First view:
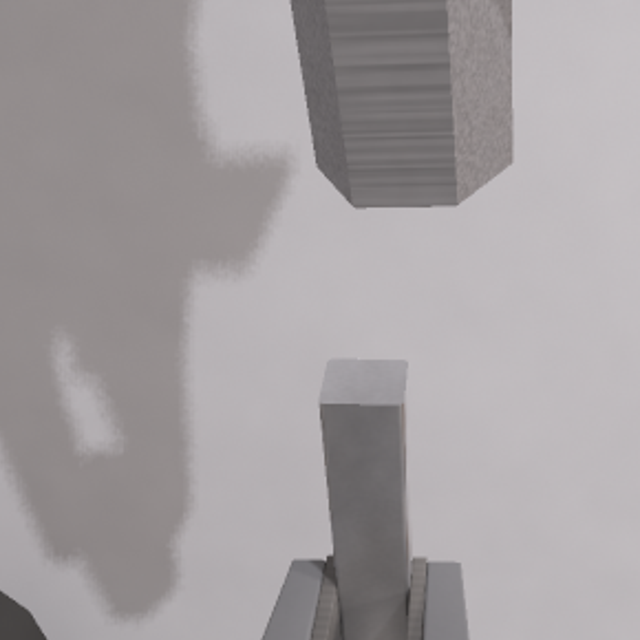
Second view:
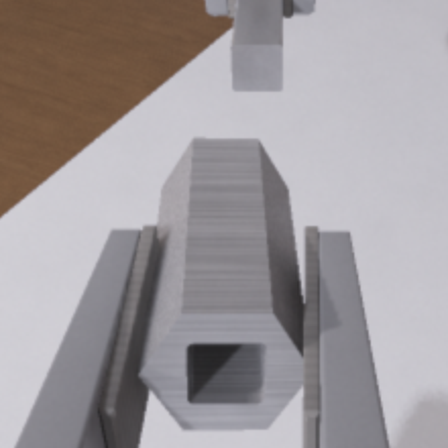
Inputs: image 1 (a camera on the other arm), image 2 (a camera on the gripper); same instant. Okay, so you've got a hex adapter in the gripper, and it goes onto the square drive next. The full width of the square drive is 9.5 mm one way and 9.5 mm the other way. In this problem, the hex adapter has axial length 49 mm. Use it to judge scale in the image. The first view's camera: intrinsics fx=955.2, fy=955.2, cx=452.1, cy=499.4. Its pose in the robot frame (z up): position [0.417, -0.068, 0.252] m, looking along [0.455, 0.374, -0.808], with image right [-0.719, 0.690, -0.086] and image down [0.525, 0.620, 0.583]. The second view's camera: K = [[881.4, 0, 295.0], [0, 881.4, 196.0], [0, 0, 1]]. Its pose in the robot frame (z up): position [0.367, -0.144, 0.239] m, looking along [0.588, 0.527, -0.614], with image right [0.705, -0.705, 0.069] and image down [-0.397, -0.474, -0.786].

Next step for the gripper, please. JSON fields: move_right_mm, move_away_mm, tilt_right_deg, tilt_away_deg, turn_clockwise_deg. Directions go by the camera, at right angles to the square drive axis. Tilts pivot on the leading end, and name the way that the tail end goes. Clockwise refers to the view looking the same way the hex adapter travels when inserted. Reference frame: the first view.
{"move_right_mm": -6.5, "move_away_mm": -12.3, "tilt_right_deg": 4, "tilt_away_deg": 5, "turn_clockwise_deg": -3}
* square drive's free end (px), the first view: x=364, y=381
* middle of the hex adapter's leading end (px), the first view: x=414, y=167
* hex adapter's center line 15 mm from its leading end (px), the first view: x=401, y=24
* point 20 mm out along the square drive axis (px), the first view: x=354, y=212
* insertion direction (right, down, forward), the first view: [-0.01, 0.77, 0.64]
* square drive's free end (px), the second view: x=257, y=68
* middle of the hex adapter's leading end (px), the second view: x=225, y=186
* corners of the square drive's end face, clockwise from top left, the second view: x=230, y=45, x=282, y=44, x=283, y=91, x=232, y=91
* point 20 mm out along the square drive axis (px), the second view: x=254, y=122
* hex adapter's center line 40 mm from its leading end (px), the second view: x=226, y=330
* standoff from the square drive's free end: 19.8 mm
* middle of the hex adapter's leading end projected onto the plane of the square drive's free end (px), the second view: x=230, y=129
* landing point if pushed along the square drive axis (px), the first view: x=417, y=325
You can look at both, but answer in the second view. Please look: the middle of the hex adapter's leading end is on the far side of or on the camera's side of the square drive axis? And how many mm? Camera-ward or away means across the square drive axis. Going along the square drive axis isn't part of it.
far side, 13.3 mm
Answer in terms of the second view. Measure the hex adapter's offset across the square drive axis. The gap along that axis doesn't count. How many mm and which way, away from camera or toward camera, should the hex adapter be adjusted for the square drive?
13.3 mm toward the camera.
